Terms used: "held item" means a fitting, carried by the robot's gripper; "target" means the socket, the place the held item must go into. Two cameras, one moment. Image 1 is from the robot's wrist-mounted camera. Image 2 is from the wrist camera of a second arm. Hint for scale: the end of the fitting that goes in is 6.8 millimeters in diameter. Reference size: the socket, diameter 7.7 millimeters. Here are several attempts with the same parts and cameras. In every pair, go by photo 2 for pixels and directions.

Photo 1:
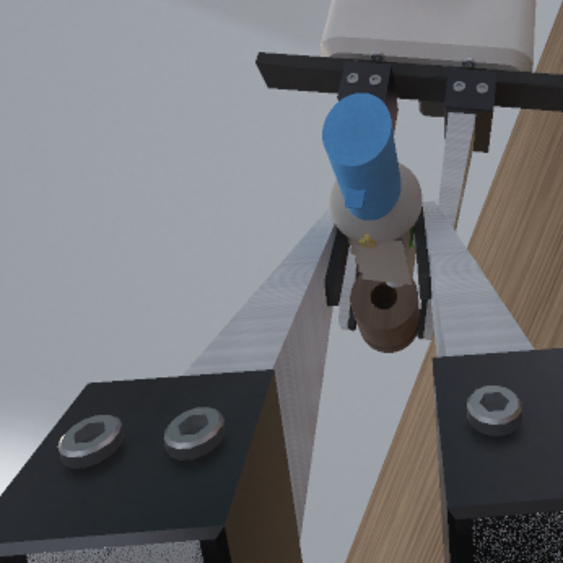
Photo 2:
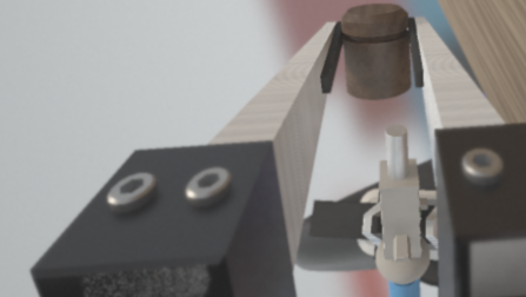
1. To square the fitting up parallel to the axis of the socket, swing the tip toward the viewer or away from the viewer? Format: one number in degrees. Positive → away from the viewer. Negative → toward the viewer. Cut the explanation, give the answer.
6
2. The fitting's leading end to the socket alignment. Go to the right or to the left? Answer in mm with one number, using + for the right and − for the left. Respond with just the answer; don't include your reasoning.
-4
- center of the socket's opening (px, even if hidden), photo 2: (379, 86)
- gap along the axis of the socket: 14 mm

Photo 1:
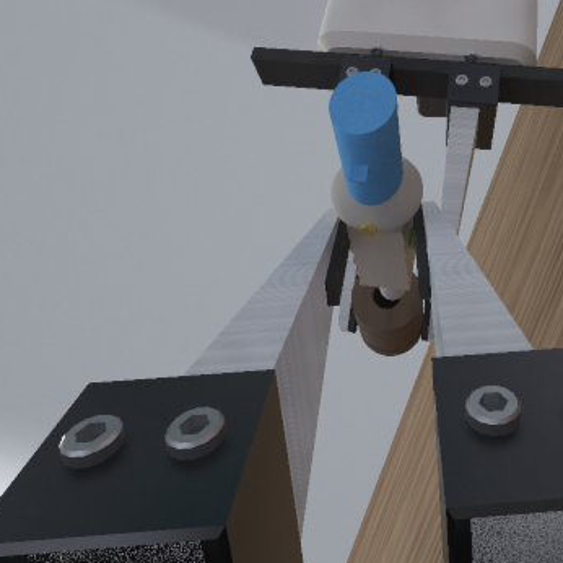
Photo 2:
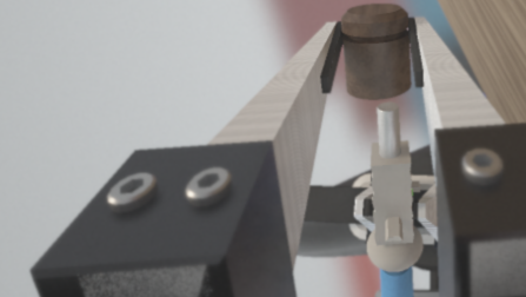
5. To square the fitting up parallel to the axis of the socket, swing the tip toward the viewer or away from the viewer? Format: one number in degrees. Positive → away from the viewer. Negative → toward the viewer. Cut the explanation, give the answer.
0
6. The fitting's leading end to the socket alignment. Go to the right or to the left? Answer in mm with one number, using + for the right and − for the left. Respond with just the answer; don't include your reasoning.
-2
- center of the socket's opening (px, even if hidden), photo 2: (379, 86)
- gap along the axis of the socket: 7 mm

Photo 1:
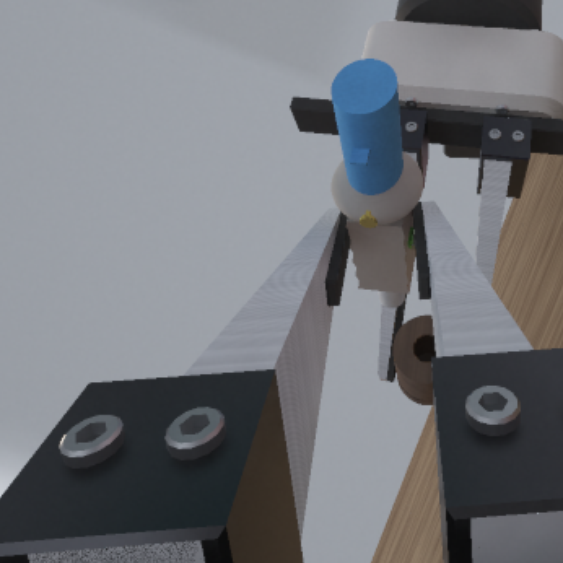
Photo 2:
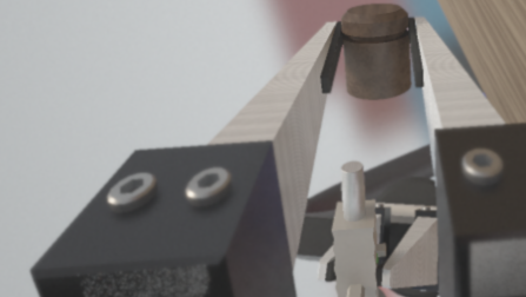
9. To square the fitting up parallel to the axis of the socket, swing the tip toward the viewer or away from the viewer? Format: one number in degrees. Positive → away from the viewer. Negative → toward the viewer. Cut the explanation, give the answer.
-3
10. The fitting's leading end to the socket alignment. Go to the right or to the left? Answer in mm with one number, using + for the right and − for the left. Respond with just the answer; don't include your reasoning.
10
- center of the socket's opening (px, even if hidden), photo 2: (379, 86)
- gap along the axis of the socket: 23 mm
